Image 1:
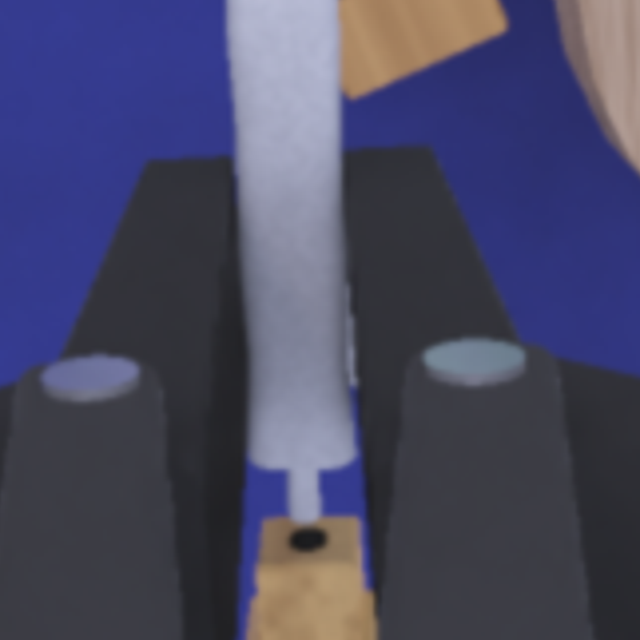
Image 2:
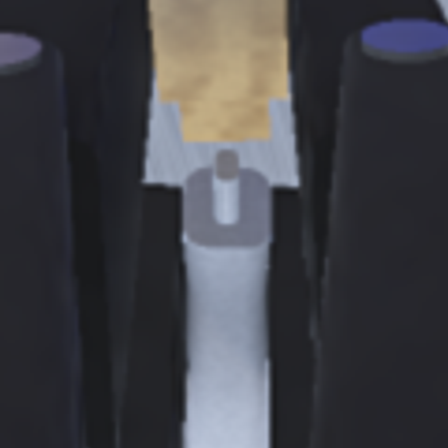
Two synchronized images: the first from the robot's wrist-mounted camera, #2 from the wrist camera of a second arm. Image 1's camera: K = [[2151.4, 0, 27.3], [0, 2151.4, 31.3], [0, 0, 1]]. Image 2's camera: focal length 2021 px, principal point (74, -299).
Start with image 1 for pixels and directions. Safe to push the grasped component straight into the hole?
No. Swing the grasped component's rear end 3 deg away from the viewer, pivoting on its tip. Twist it 3 deg clockwise, as seen from its rear end. Move the grasped component 3.5 mm away from the viewer. Then guide it straight in.
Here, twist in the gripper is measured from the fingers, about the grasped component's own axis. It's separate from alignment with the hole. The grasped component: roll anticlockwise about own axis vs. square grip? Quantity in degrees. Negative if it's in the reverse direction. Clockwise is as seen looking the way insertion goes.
0
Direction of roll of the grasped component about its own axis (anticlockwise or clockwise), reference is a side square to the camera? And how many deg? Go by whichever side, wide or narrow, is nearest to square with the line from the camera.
Hard to tell from this view: probably between 12 deg clockwise and 24 deg anticlockwise. I'd look again from closer, or from another side.
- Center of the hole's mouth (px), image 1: (308, 539)
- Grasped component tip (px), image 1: (304, 511)
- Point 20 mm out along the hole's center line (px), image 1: (286, 275)
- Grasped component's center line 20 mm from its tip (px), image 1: (292, 244)
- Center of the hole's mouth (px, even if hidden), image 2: (225, 102)
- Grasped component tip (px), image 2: (226, 165)
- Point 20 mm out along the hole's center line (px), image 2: (234, 247)
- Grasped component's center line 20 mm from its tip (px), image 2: (227, 315)
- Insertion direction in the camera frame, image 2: [-0.09, -0.77, -0.63]
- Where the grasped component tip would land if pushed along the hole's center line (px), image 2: (224, 136)
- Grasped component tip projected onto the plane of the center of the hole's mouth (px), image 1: (308, 560)
